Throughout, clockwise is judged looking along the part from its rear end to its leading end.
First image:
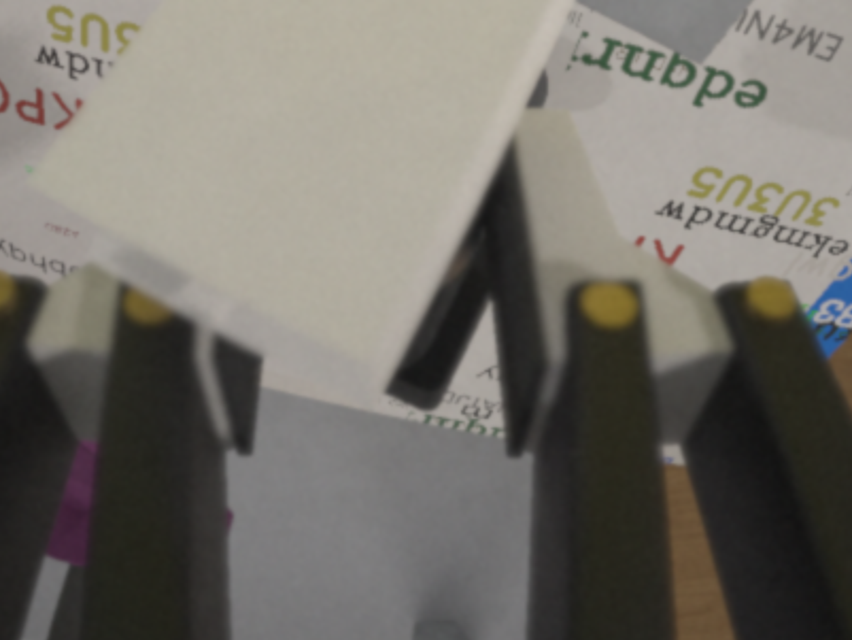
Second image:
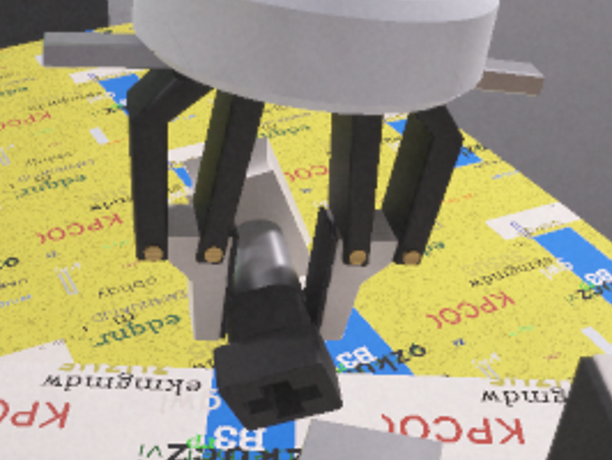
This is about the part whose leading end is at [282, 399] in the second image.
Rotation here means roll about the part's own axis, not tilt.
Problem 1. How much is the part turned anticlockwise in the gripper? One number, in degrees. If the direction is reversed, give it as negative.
-26
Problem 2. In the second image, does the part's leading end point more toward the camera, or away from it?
toward
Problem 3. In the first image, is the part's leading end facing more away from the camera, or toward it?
away
